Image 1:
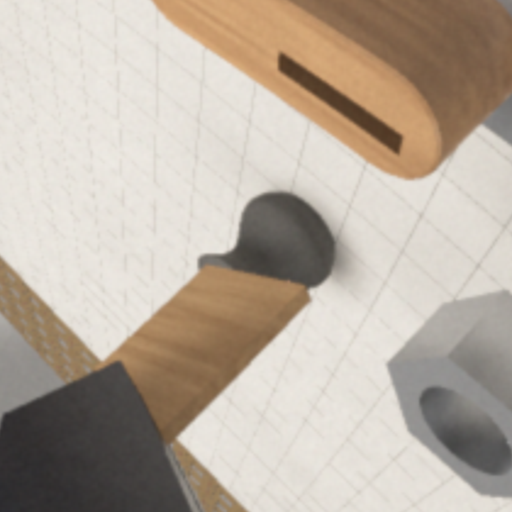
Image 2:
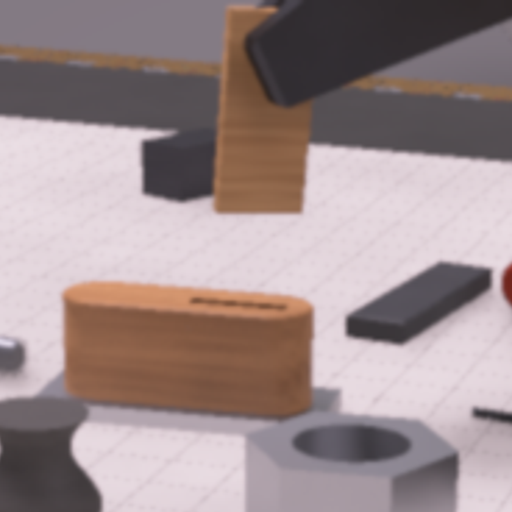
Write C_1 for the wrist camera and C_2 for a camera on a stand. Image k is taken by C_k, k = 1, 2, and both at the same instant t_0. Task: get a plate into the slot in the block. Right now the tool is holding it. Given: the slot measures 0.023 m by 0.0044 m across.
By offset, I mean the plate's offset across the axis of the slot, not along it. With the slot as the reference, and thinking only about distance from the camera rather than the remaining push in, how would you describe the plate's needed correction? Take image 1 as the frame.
Closer to the camera
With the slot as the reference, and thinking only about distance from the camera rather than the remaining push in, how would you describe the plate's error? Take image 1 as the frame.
Further from the camera than the target
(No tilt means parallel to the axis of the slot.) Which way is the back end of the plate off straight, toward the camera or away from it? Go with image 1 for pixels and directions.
Toward the camera, by 3°.
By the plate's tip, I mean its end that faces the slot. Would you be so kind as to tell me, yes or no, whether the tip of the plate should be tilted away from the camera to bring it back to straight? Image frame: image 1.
No
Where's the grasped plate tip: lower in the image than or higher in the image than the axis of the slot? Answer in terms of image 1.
Lower
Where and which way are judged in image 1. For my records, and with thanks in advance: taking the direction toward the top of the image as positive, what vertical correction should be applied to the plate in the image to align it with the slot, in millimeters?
+11 mm
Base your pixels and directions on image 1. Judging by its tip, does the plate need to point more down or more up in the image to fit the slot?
down
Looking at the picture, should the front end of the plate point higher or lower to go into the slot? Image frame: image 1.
lower
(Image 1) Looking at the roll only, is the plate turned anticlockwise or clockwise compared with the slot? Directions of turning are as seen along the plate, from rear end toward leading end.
Anticlockwise
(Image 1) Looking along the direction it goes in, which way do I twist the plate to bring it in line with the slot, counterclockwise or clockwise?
Twist it 37° clockwise.
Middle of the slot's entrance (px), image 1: (338, 101)
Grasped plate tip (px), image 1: (256, 280)
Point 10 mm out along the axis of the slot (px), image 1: (293, 139)
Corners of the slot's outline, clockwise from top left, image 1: (278, 49), (404, 136), (398, 156), (277, 70)
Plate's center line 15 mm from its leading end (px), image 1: (184, 351)
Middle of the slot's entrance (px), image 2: (238, 303)
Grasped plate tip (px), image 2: (258, 212)
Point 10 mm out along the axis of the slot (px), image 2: (238, 261)
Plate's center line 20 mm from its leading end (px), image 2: (265, 122)
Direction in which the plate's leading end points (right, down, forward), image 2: [-0.10, 0.92, 0.38]
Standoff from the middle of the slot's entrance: 25 mm
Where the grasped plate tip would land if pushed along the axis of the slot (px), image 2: (257, 319)
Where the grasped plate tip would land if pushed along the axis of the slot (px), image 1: (366, 180)
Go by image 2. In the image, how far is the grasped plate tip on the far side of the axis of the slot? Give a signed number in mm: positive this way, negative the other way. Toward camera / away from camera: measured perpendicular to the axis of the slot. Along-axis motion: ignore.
-13
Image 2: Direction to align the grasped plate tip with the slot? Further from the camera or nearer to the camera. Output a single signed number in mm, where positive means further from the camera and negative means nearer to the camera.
+13
